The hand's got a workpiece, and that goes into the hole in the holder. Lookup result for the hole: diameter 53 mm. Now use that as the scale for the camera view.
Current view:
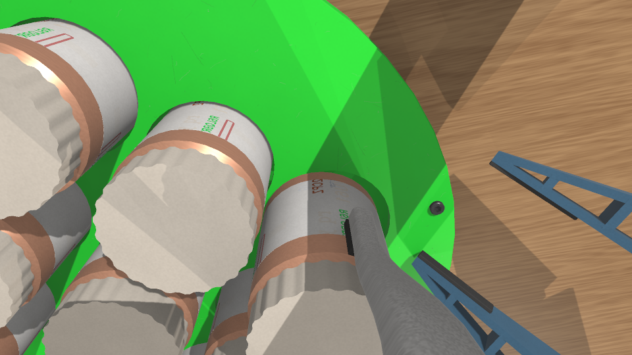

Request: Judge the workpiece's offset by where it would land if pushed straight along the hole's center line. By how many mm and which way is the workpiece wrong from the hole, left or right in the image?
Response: 4.3 mm left
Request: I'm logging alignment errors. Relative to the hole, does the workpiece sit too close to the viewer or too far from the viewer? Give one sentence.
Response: It sits too close to the viewer.
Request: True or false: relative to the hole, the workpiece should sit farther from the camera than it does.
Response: True
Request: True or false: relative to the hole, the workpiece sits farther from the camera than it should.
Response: False
